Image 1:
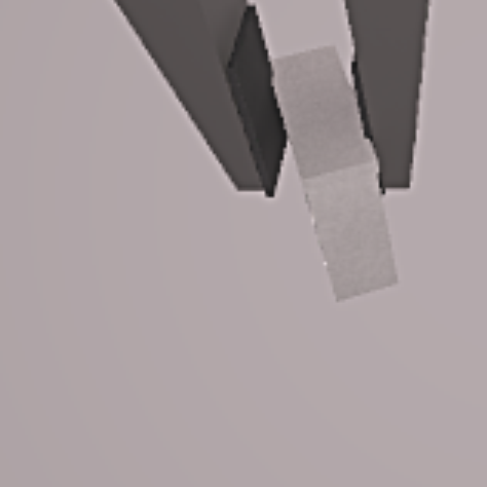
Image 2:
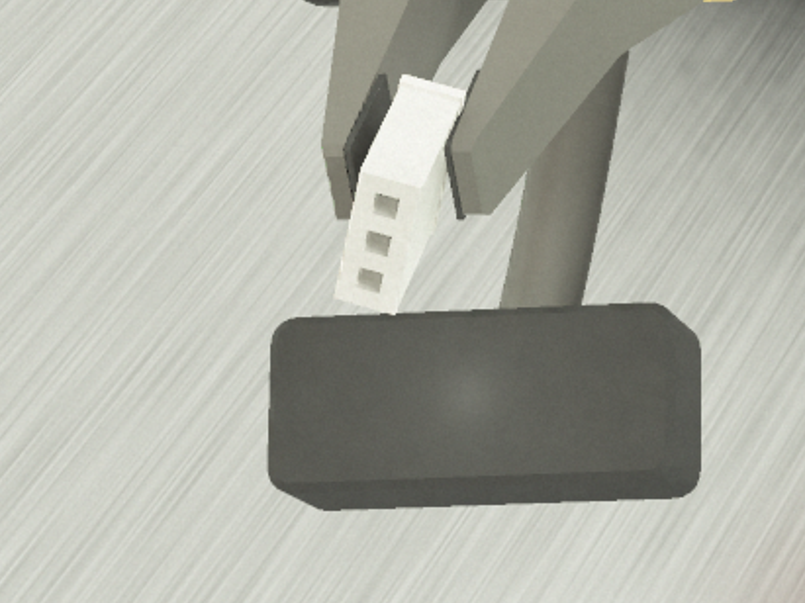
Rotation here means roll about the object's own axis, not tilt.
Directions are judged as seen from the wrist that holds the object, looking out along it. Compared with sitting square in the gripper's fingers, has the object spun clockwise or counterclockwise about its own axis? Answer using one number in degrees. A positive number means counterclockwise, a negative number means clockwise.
+20.5
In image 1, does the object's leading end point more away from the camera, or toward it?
Away
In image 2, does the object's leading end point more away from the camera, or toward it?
Toward
